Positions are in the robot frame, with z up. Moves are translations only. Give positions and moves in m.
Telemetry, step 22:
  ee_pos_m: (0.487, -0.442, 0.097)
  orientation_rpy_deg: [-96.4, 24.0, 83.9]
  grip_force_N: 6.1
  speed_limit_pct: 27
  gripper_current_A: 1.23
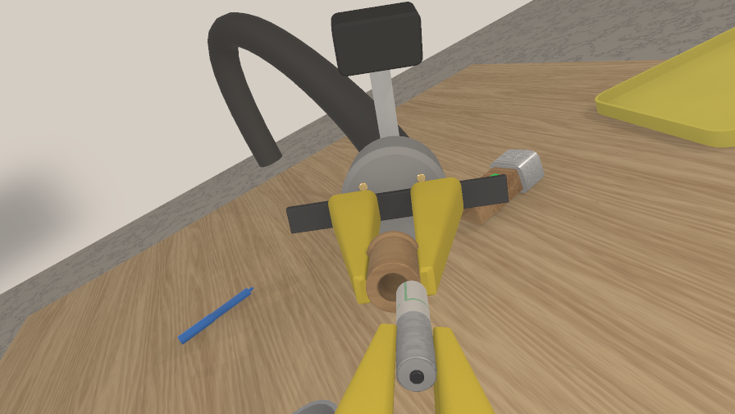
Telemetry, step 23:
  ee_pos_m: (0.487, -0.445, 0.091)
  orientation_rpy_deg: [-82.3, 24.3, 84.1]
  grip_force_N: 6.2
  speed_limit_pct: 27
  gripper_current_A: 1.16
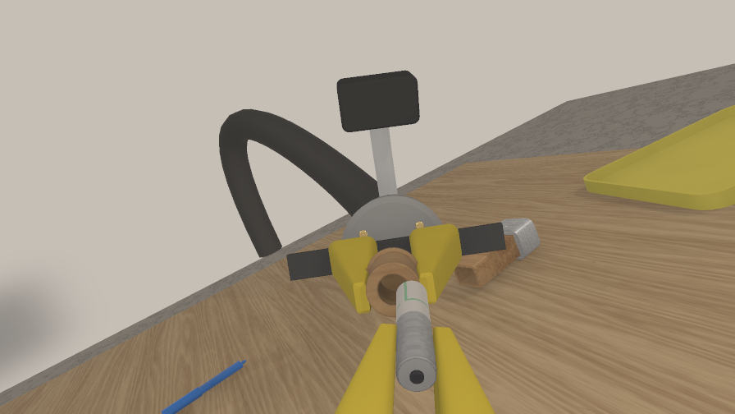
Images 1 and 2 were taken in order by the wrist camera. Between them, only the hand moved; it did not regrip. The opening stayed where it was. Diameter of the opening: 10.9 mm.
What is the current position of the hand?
(0.487, -0.445, 0.091)

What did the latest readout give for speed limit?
27%
